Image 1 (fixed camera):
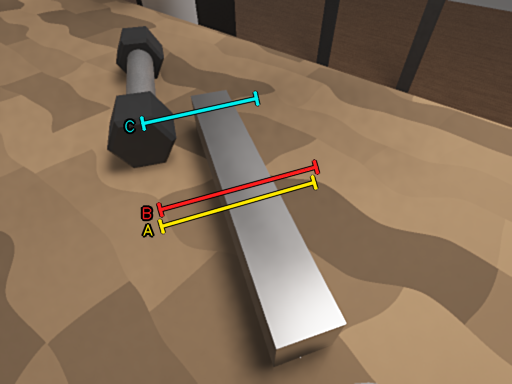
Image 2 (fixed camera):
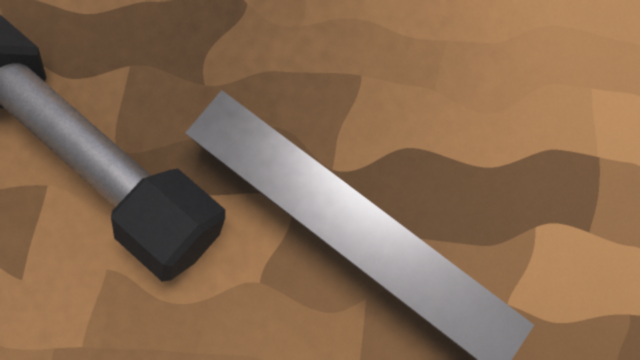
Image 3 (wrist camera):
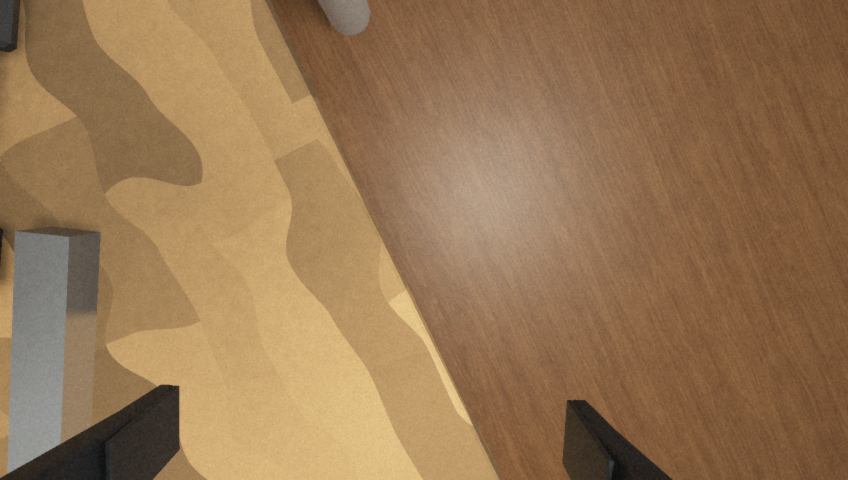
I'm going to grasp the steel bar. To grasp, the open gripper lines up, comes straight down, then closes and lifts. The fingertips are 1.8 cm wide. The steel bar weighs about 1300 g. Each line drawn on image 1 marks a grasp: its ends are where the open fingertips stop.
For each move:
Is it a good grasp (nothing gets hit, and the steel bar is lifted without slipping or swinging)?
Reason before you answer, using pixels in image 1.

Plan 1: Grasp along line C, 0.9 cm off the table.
Open fingertips: (143, 123) and (256, 98)
Way in: a finger hits the dumbbell at (125, 95).
Answer: No
